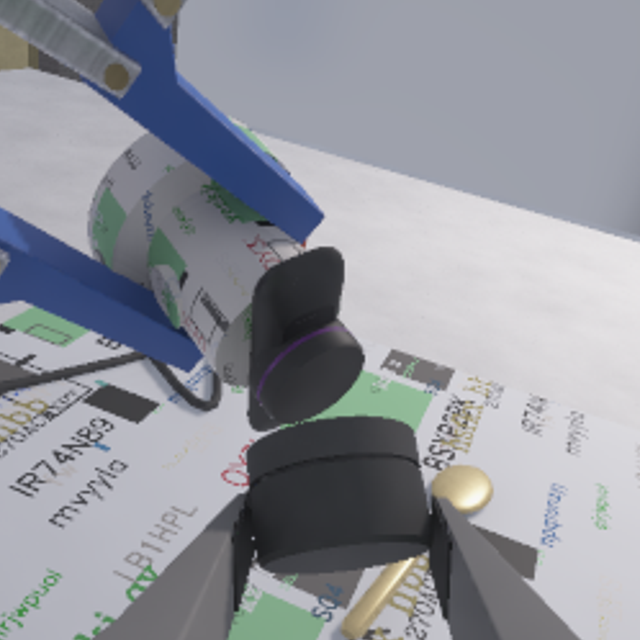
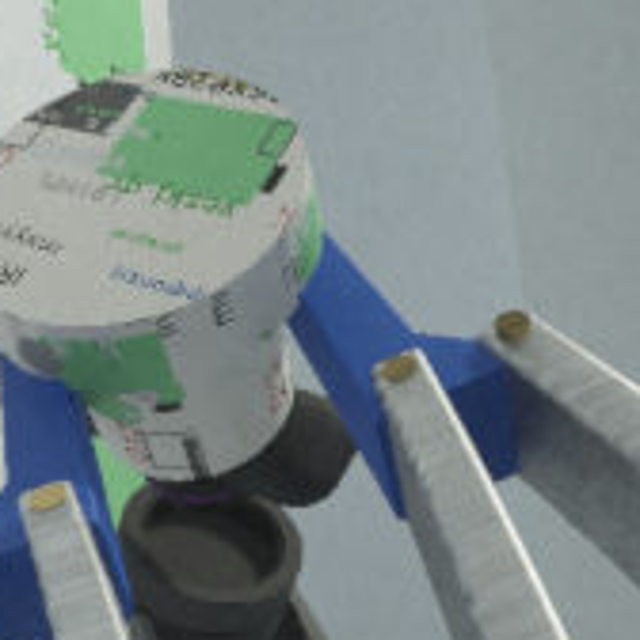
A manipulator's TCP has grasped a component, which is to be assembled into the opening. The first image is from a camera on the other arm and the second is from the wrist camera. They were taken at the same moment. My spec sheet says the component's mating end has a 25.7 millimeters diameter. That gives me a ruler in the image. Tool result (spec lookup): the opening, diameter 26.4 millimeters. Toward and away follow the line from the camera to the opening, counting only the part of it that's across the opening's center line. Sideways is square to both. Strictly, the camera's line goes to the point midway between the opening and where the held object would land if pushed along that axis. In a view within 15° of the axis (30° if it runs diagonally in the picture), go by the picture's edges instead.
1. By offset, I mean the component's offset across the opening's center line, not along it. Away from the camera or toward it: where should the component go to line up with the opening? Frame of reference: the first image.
Toward it
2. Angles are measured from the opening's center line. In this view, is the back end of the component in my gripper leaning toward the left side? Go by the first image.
Yes
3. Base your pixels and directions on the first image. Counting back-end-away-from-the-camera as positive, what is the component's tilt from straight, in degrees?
8 degrees
